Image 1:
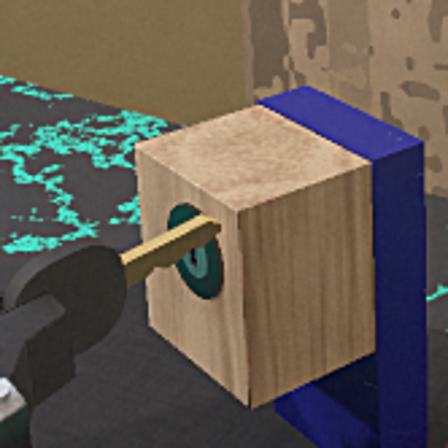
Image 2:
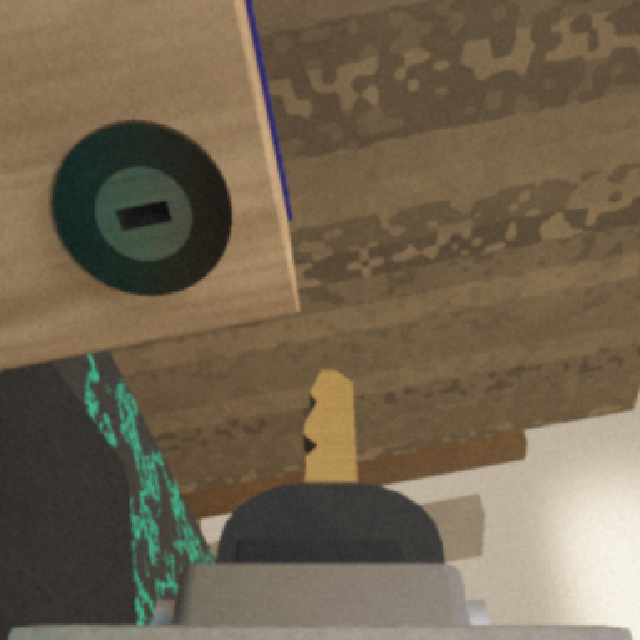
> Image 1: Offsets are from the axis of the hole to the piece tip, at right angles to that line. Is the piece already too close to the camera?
Yes

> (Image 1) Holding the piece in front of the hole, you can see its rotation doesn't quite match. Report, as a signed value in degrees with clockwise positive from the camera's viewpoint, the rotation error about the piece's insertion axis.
+9 degrees

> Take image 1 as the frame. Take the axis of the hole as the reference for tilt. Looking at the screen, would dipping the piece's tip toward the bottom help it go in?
Yes

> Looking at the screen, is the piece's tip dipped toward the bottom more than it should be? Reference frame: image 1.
No

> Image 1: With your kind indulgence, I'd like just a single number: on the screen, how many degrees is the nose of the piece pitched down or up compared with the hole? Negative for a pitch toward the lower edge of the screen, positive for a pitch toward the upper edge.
+6°

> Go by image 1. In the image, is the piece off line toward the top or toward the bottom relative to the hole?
Toward the top

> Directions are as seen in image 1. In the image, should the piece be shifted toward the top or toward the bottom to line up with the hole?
Toward the bottom
